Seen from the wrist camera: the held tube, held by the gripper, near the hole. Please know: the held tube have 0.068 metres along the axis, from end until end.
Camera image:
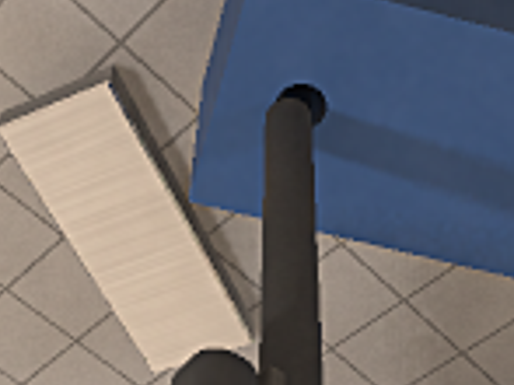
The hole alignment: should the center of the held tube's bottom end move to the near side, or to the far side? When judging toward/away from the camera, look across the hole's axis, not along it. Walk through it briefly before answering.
Tip at (288, 119), hole at (300, 107)
Gap along the axis ≈ 0.2 mm
Pushed straight in, it lands at (288, 118)
Its miss has a component of 10.4 px to the far side
Scale that way ≈ 6.29 px/mm
Offset = 10.4 / 6.29 = 1.7 mm
Answer: near side
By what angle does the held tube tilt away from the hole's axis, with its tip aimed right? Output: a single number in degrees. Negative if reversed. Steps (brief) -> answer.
Tip at (288, 119)
50 mm back along its center line: (290, 347)
If it were straight, that would be at (290, 347)
The difference has a component of 0.0 px left
At about 9.33 px/mm, that's 0.0 / 9.33 = 0.0 mm
Its tail end leans asin(0.0 / 50) = 0° that way
Answer: 0
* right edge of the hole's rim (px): (326, 106)
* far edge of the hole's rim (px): (300, 130)
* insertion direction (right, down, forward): [0.07, -0.65, 0.76]
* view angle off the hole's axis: 28°
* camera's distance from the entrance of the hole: 15.5 cm
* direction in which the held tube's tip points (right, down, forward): [0.07, -0.65, 0.76]
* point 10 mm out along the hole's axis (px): (301, 143)
